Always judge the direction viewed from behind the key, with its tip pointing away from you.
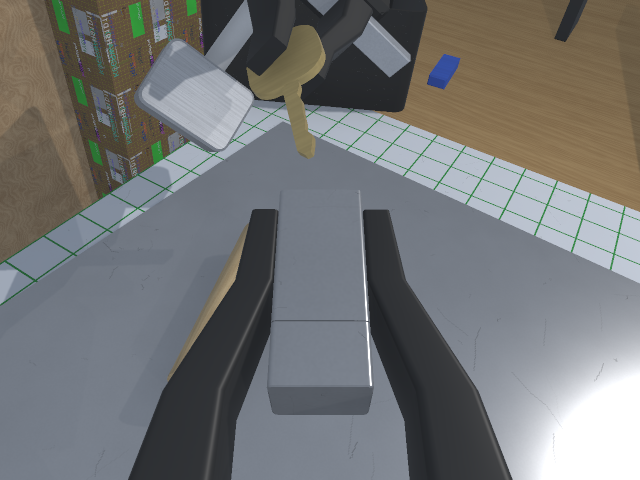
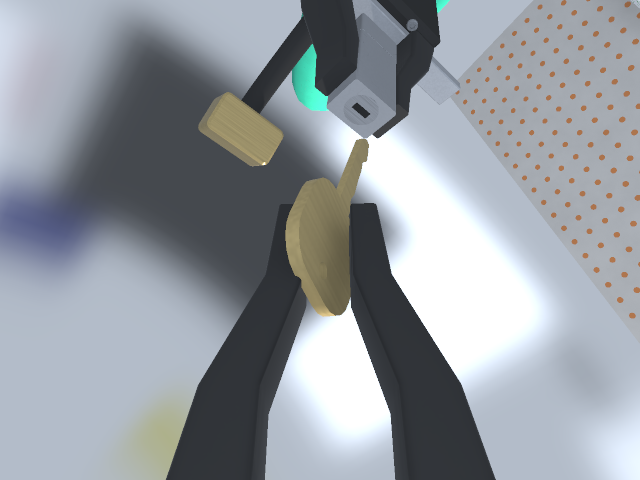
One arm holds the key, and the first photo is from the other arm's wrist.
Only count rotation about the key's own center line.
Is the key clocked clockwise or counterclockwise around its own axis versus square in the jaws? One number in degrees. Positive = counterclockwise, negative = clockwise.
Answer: 22
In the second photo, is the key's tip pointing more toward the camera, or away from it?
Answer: away
